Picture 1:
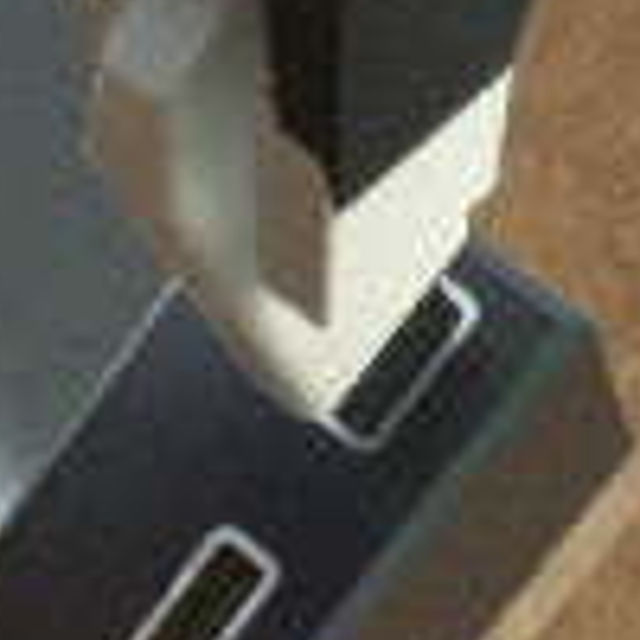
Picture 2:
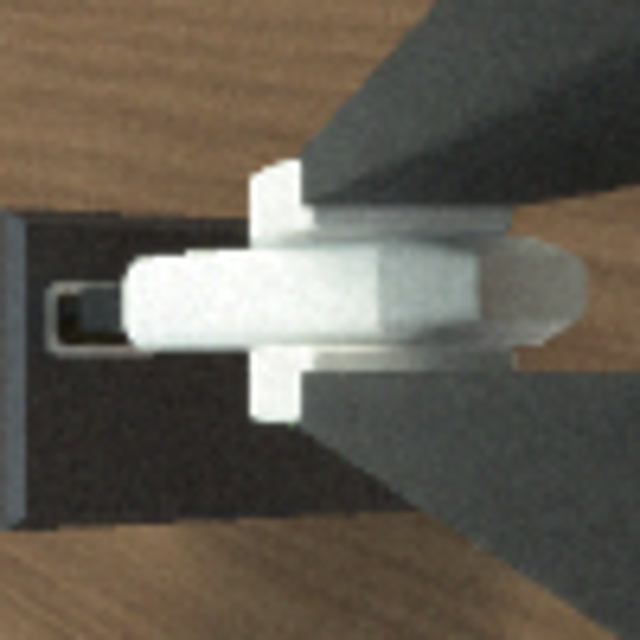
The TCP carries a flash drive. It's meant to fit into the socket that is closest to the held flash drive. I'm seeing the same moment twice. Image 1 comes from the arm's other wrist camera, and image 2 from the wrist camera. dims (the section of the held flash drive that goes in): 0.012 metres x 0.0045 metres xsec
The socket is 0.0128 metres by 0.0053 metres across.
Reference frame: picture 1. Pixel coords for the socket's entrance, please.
(393, 359)

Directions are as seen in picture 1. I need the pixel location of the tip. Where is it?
(388, 363)

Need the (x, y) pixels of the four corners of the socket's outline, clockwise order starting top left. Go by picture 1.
(419, 276), (466, 312), (367, 442), (321, 406)

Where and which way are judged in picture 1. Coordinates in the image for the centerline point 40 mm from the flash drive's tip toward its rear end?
(246, 94)

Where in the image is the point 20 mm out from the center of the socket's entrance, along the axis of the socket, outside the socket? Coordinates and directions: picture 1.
(327, 258)

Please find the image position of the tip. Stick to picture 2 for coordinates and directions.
(125, 309)

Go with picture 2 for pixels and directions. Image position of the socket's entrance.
(105, 318)

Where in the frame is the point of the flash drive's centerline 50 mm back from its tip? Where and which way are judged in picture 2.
(530, 286)

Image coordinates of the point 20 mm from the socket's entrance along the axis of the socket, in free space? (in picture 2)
(241, 313)

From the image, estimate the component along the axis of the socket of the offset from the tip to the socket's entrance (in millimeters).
2 mm

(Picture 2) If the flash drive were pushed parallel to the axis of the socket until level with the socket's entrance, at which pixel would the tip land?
(111, 310)

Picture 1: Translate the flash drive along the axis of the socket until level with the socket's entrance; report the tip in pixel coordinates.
(395, 373)

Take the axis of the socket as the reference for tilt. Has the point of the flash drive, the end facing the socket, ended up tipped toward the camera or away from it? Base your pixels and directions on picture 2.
Away from it

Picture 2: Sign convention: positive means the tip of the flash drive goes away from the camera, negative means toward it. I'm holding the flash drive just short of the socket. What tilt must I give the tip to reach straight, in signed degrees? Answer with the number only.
-2

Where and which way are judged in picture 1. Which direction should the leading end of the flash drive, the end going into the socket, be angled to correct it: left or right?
right

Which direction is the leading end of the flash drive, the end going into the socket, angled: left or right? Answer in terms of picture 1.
left

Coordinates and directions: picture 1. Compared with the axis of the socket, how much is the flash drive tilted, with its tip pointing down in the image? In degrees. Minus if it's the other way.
2
